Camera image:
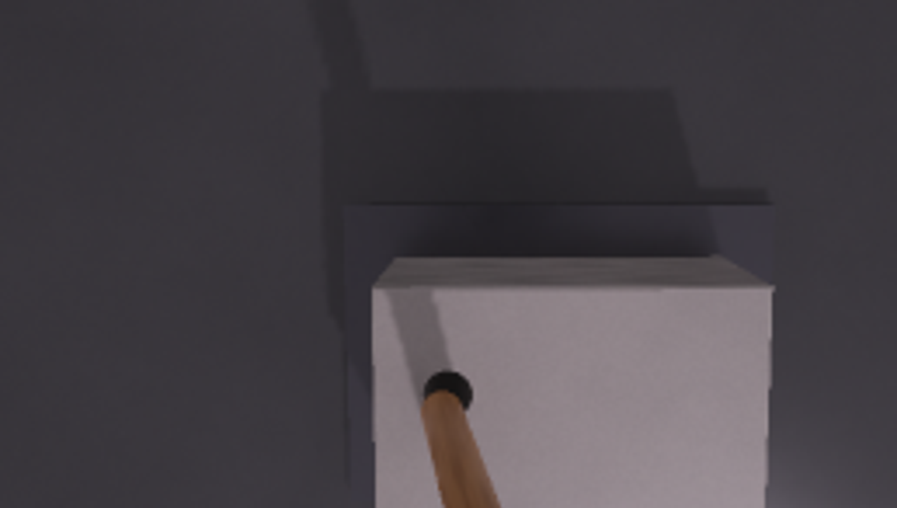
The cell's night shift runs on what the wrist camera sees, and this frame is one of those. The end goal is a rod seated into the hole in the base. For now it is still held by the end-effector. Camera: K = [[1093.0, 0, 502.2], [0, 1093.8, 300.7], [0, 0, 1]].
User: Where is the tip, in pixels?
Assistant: [441, 411]
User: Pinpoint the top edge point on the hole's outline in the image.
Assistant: [447, 370]
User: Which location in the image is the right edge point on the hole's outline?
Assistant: [472, 394]
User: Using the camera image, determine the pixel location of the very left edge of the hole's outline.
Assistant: [423, 394]
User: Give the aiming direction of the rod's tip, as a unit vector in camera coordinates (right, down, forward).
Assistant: [-0.14, -0.17, 0.97]
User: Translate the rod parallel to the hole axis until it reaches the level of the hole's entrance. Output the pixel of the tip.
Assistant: [441, 410]
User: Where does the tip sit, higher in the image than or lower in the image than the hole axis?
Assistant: Lower
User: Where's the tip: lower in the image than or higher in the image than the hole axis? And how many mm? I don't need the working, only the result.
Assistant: 3 mm lower
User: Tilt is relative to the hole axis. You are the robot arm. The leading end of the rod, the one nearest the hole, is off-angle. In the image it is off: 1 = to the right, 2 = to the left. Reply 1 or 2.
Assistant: 2
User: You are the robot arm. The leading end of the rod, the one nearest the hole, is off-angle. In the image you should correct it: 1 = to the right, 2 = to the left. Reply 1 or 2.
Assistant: 1
